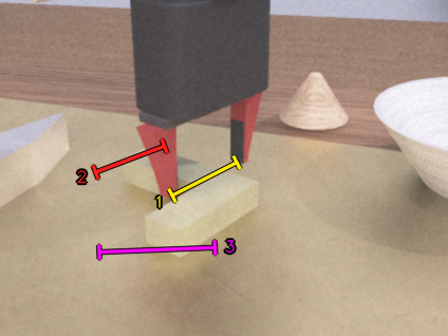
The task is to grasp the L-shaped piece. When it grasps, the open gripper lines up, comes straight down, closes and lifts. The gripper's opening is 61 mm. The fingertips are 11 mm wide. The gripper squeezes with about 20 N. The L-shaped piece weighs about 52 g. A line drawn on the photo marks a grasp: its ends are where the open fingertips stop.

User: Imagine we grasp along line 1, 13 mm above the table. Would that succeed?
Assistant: Yes
